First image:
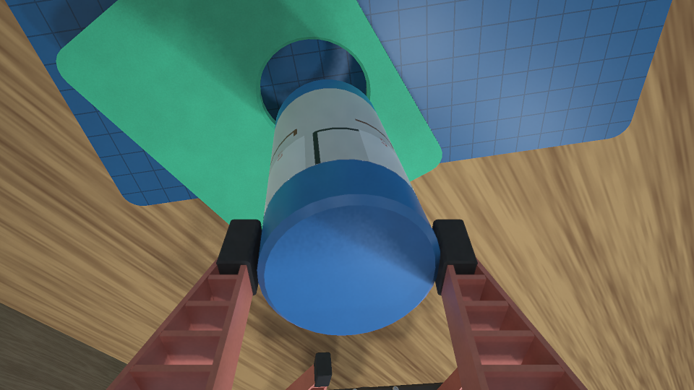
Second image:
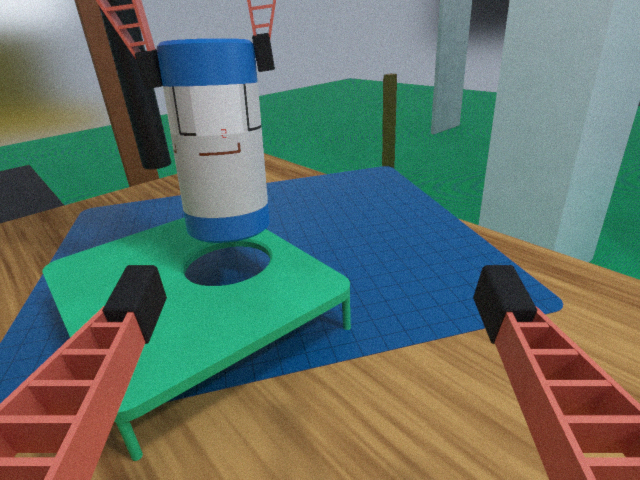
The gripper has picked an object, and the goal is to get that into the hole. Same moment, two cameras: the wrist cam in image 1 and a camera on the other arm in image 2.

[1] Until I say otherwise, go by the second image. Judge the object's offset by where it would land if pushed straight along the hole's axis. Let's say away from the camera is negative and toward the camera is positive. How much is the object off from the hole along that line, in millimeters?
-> +8 mm

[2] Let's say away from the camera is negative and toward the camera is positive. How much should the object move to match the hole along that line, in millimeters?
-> -8 mm

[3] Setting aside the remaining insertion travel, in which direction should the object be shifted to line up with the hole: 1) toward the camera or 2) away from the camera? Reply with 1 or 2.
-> 2

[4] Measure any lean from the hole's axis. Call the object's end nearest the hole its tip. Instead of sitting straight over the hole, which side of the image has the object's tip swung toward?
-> Left

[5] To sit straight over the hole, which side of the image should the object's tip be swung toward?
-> Right

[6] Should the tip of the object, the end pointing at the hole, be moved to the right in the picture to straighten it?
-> Yes

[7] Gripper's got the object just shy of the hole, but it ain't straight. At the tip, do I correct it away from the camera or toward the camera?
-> Away

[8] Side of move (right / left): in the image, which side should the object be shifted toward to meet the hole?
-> Left

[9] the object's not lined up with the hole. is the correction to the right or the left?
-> to the left
